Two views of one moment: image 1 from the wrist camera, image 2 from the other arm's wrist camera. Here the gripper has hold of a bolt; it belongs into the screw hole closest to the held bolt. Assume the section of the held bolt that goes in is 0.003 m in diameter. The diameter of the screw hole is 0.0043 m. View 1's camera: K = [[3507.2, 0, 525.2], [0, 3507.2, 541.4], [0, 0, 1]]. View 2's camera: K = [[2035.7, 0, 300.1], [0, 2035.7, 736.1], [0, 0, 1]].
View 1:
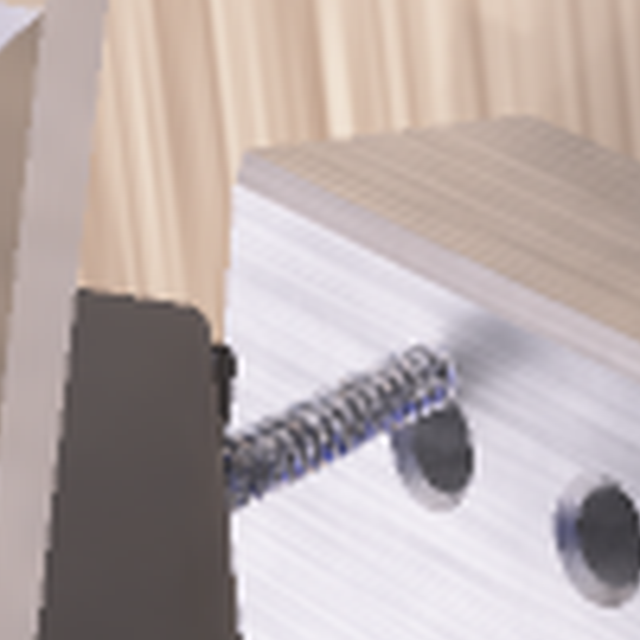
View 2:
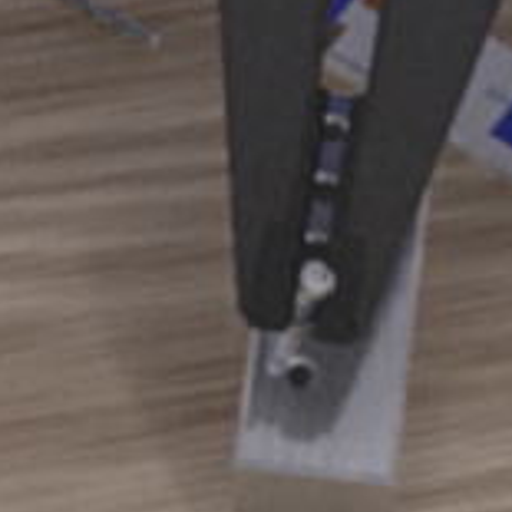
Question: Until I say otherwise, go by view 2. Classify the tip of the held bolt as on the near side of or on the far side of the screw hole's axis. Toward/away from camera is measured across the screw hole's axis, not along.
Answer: Far side
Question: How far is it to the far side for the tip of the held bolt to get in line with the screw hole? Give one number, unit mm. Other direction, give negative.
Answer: -1
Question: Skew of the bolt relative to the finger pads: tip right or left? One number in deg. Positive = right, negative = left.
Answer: -13
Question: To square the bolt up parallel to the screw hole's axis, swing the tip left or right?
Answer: Right
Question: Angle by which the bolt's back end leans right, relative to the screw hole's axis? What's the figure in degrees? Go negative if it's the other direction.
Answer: +14
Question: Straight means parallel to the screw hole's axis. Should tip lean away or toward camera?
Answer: away
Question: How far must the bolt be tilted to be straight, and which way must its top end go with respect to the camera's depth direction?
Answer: 2 degrees, top end toward the camera
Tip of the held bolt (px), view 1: (435, 370)
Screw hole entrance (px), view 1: (431, 447)
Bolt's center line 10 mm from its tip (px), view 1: (251, 464)
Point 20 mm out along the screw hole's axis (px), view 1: (26, 528)
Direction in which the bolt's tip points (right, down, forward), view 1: [0.72, -0.40, 0.56]
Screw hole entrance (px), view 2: (299, 373)
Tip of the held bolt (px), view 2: (275, 367)
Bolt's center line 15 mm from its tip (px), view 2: (300, 314)
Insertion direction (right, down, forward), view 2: [-0.01, 0.32, 0.95]
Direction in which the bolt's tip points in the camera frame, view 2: [-0.25, 0.35, 0.90]
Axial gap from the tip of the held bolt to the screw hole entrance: 0 mm
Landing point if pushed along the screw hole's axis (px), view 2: (275, 368)
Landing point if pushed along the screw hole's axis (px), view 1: (444, 368)
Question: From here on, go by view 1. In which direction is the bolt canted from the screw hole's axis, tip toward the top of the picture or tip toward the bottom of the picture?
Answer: Up
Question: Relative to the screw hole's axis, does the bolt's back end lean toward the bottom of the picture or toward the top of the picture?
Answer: Down
